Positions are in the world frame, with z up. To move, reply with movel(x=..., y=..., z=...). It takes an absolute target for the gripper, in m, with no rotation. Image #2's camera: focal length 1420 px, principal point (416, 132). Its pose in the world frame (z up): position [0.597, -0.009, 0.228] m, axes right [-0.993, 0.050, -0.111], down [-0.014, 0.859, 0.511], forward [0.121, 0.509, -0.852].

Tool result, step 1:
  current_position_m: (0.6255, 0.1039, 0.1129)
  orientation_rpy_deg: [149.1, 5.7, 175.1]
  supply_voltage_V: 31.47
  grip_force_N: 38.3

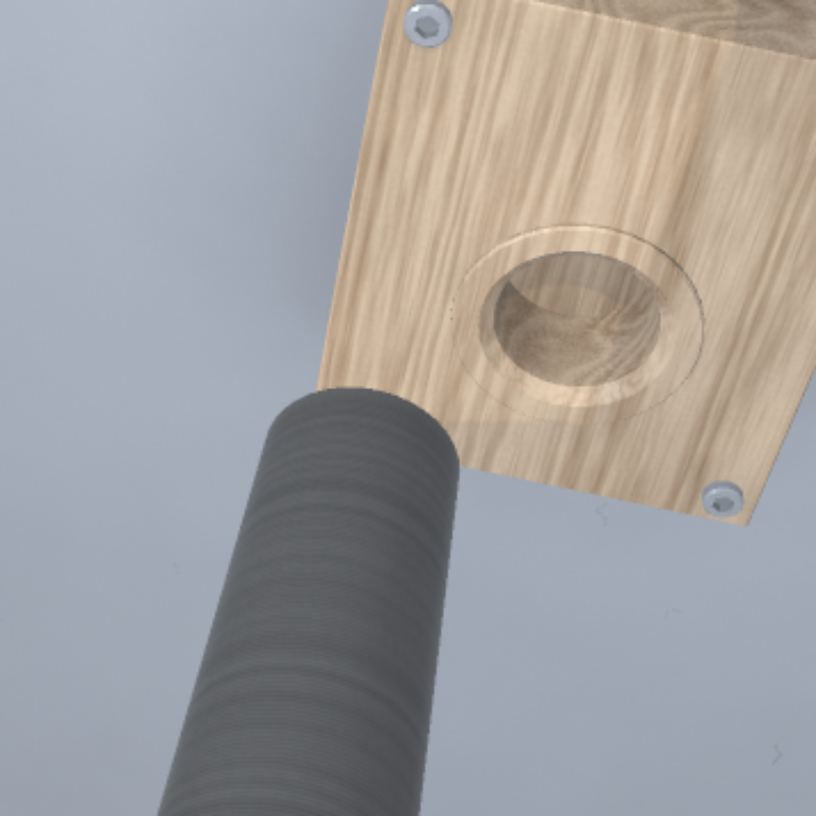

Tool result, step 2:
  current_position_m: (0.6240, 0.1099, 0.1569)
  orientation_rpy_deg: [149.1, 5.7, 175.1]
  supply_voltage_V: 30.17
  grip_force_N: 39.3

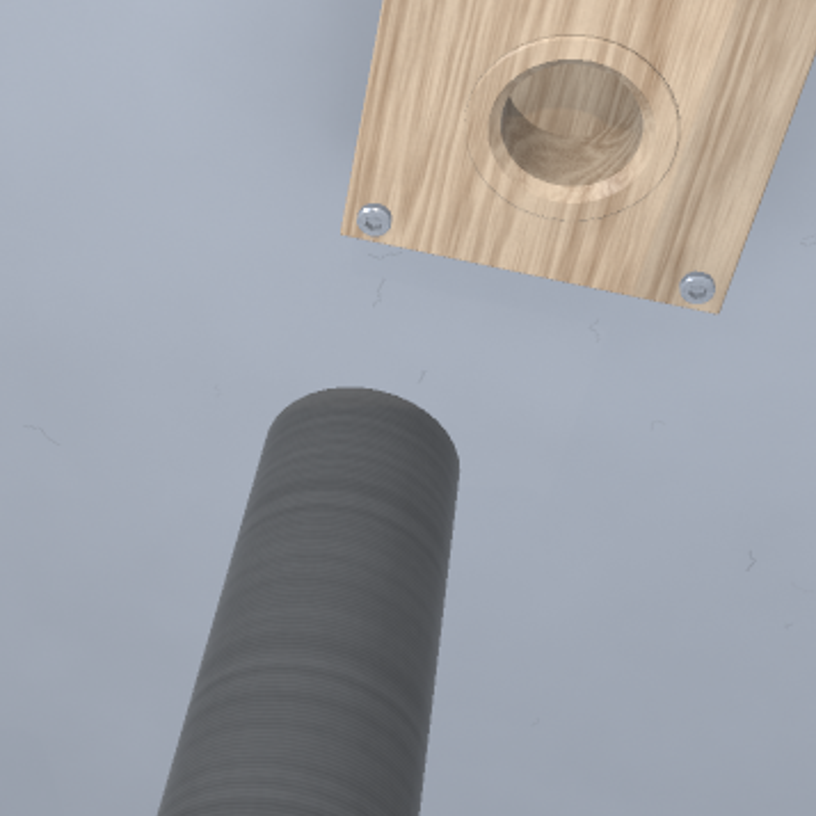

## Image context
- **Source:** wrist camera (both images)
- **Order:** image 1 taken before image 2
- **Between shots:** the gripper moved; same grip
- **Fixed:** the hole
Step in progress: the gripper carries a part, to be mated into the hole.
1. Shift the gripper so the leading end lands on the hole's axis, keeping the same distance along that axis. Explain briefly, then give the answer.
Now at (0.6240, 0.1099, 0.1569)
Move by (-0.0230, 0.0024, 0.0000)
x: 0.6240 - 0.0230 = 0.6010
y: 0.1099 + 0.0024 = 0.1123
z: 0.1569 + 0.0000 = 0.1569
Answer: movel(x=0.6010, y=0.1123, z=0.1569)
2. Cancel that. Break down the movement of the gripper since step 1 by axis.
(-0.0015, 0.0060, 0.0440)
